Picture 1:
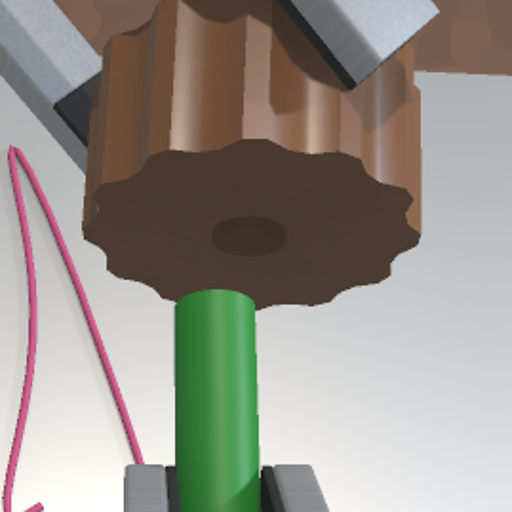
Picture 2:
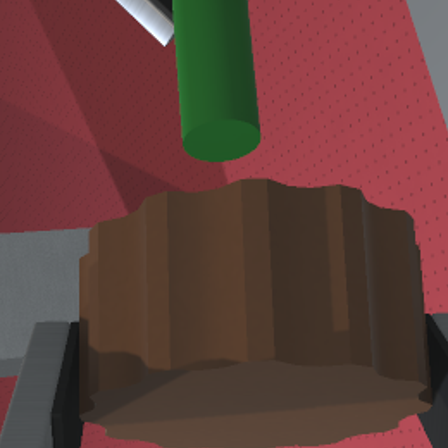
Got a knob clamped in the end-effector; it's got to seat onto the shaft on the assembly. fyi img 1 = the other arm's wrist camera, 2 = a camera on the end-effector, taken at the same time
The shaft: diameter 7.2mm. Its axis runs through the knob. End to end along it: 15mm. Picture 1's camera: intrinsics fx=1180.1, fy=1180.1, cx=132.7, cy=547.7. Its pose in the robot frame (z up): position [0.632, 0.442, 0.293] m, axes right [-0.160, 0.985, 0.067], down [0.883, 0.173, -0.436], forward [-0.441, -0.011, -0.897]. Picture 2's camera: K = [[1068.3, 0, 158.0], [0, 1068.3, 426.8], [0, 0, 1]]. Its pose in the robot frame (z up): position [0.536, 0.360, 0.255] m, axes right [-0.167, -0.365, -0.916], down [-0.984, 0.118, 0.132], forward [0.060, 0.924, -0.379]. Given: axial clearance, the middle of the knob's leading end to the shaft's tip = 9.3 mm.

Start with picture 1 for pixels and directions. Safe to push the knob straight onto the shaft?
No. Swing the knob's tail end 3° left, pivoting on its leading end. Move the knob 3.3 mm left and 4.1 mm closer to the camera. Then push it straight on.

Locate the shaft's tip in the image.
[214, 308]

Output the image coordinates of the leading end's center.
[249, 237]

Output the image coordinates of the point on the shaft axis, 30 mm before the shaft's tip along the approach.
[208, 21]

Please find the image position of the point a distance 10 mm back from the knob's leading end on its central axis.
[252, 142]

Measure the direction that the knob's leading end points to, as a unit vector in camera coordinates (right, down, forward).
[-0.06, 0.97, -0.25]

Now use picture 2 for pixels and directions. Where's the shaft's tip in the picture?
[221, 141]

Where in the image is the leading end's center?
[247, 256]

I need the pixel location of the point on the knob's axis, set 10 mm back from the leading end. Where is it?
[251, 359]

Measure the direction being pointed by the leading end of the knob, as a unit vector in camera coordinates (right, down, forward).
[-0.02, -0.97, 0.24]

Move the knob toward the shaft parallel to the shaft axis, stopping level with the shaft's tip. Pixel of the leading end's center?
[239, 167]

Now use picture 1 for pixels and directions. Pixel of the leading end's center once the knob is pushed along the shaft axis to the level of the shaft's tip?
[252, 328]
